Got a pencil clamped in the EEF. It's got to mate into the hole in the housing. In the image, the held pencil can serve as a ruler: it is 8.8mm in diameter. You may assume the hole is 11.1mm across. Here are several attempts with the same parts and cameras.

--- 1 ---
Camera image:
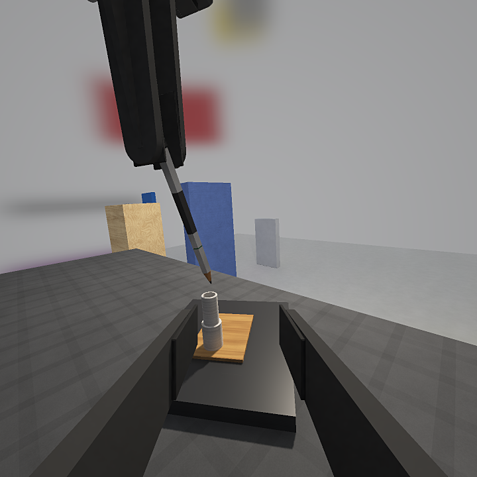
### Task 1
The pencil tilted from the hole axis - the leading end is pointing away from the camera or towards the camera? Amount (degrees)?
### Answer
23° away
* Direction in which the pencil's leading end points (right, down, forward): [0.19, 0.81, 0.55]

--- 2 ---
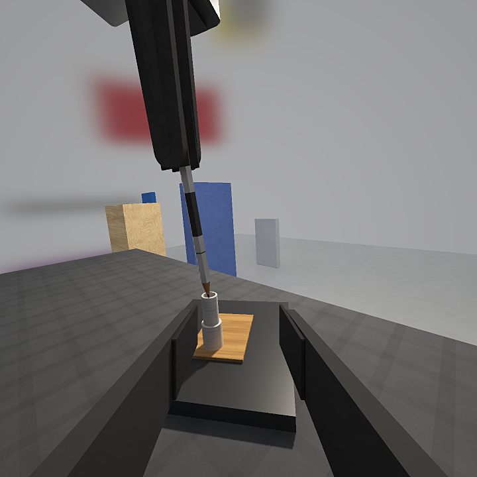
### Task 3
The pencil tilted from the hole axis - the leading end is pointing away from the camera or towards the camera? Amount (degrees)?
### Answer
8° away
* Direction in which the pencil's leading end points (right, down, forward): [0.12, 0.94, 0.31]

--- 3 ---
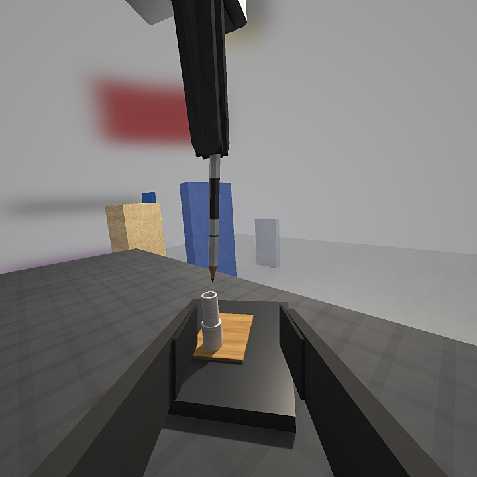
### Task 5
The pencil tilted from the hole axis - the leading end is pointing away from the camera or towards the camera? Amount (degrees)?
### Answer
4° away
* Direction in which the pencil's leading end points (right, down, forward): [-0.04, 0.98, 0.22]

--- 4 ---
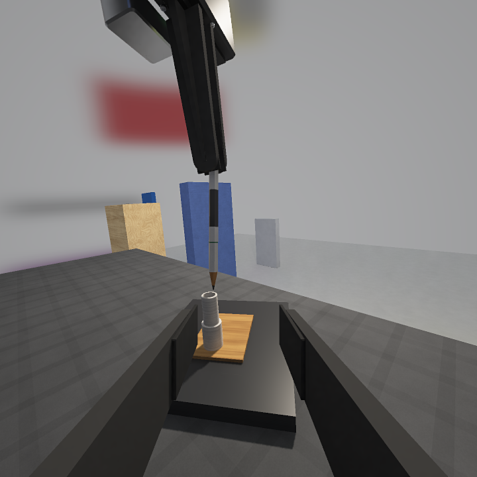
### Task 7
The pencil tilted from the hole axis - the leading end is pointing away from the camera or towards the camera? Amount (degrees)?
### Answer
9° towards
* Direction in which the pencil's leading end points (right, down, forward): [0.00, 1.00, 0.00]

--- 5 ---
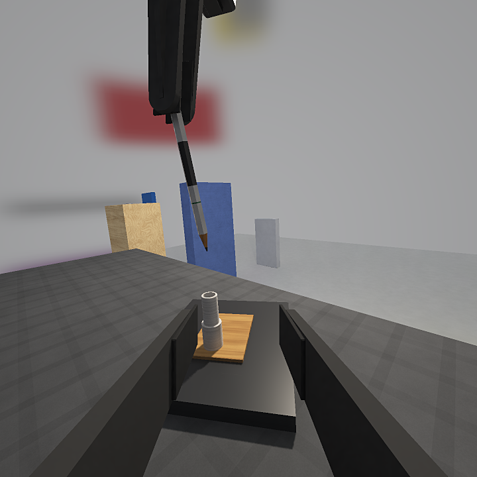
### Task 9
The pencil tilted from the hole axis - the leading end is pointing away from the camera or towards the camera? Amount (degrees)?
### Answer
4° away
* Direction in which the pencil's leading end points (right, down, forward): [0.18, 0.95, 0.25]

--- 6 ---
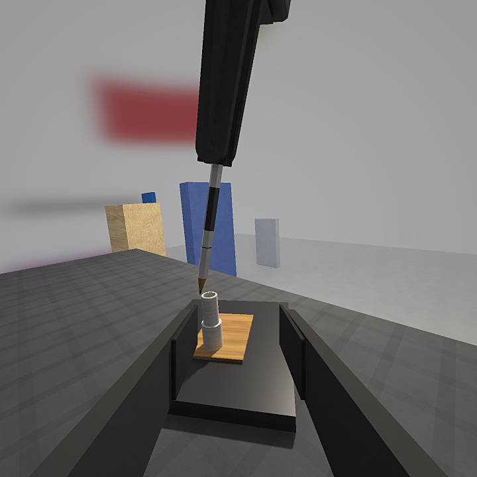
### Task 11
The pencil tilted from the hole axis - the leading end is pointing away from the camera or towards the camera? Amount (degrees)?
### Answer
7° away
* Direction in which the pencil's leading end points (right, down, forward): [-0.16, 0.96, 0.25]
